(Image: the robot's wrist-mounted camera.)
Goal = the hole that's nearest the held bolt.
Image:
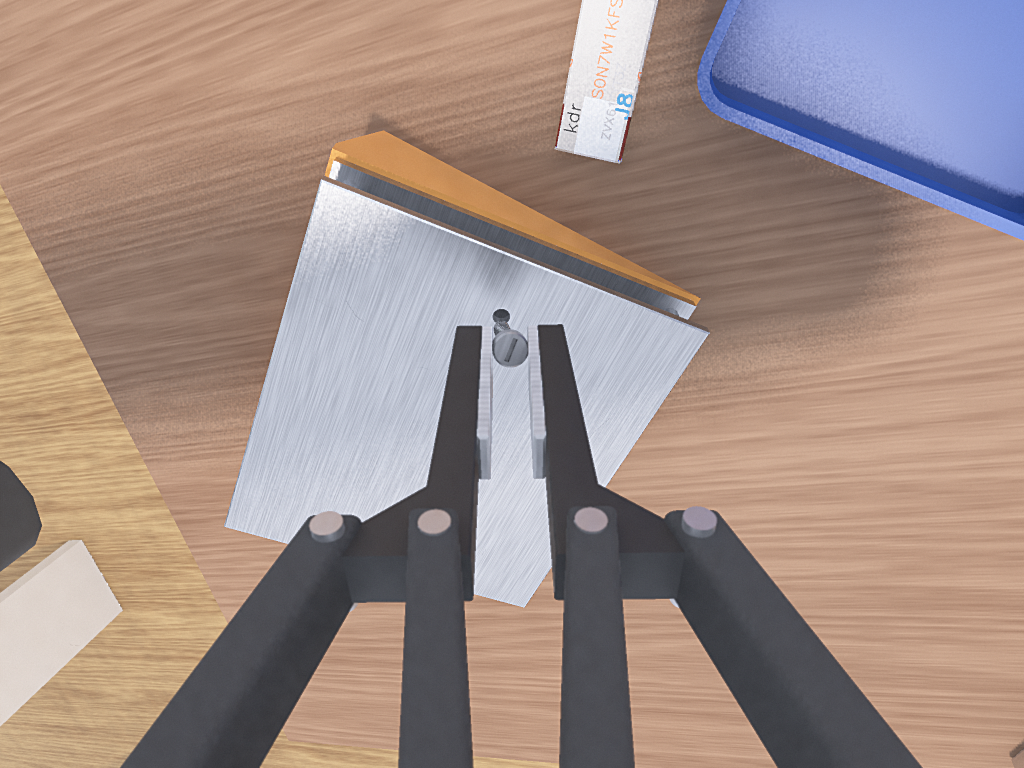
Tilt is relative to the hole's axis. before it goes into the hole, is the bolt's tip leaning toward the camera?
no
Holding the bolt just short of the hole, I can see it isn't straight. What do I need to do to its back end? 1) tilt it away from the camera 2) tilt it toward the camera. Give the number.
1
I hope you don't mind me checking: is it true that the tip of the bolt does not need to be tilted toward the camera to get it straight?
No
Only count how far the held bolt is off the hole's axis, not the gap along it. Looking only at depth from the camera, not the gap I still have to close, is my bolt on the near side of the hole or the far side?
It's on the near side.
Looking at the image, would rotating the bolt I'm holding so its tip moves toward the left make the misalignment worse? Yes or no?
Yes
